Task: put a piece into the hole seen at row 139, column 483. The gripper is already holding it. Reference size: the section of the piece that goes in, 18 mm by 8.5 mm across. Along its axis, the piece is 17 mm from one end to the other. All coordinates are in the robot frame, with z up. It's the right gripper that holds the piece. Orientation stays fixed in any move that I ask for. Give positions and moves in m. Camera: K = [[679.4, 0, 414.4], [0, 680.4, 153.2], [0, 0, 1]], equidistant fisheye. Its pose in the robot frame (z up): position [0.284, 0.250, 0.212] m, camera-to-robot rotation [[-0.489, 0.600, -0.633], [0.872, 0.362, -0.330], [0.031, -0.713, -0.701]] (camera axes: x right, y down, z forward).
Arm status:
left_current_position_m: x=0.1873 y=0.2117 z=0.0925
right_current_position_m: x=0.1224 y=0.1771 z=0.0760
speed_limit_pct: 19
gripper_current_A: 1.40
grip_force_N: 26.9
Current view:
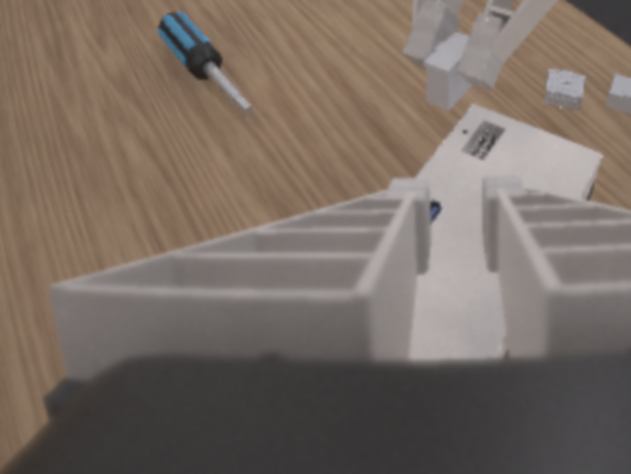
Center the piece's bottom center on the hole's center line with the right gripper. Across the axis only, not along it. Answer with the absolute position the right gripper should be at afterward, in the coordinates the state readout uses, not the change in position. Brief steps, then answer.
Now at x=0.1224 y=0.1771 z=0.0760
Move by x=0.0043 y=0.0152 z=0.0000
x: 0.1224 + 0.0043 = 0.1267
y: 0.1771 + 0.0152 = 0.1923
z: 0.0760 + 0.0000 = 0.0760
Answer: x=0.1267 y=0.1923 z=0.0760
